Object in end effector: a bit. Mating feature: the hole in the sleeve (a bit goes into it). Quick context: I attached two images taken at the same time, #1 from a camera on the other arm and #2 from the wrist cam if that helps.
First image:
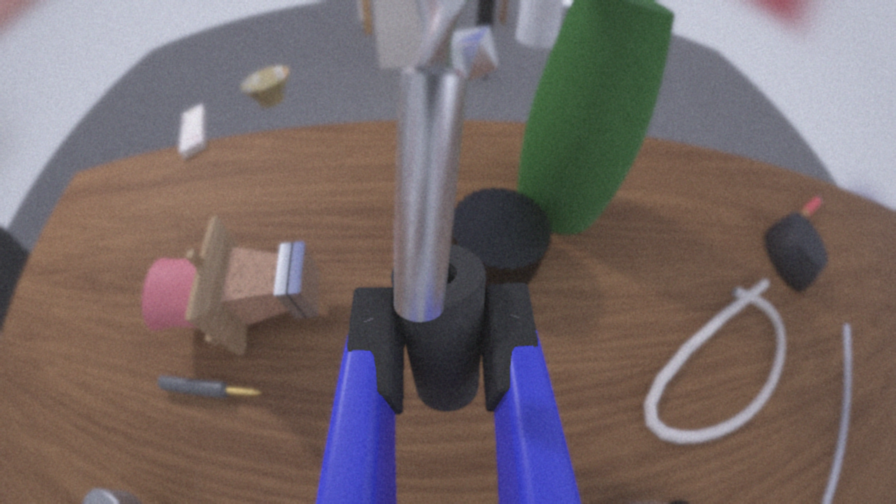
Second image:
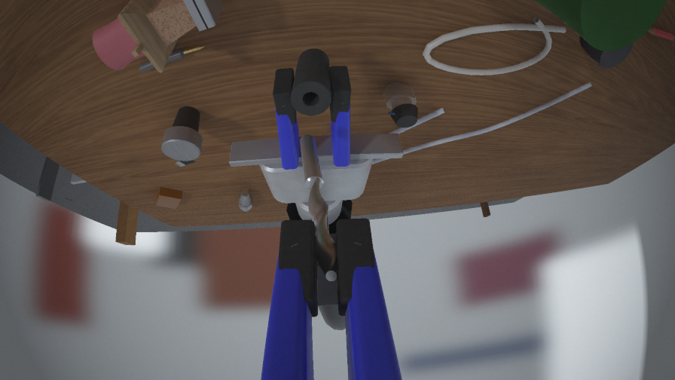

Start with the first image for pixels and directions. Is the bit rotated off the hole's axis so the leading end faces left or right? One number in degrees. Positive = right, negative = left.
-8

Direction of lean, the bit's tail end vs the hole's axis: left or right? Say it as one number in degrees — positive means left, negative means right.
-8

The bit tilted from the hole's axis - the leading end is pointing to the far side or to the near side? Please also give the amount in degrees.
Near side, 7°

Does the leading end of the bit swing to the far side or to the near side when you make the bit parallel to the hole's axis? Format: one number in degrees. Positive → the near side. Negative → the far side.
-7

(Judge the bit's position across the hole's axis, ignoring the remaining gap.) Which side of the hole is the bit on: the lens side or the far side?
the lens side

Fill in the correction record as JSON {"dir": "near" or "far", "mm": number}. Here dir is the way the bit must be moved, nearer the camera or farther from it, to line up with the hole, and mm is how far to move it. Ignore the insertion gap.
{"dir": "far", "mm": 15.7}
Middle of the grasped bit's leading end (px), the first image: [418, 308]
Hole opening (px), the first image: [437, 271]
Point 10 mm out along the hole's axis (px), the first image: [434, 225]
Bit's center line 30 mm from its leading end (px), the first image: [435, 59]
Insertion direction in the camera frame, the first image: [0.04, 0.78, 0.62]
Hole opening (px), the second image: [310, 99]
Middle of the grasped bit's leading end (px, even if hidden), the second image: [307, 140]
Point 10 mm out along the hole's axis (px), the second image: [310, 112]
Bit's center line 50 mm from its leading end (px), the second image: [322, 231]
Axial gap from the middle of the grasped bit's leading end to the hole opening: 7.9 mm
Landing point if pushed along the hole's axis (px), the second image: [307, 129]
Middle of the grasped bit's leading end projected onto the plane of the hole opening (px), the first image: [424, 343]

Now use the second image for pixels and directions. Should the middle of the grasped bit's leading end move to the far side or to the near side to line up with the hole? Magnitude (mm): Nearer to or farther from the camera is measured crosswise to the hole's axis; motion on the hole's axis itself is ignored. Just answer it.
Near side, 16.1 mm

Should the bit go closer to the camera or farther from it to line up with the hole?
Closer
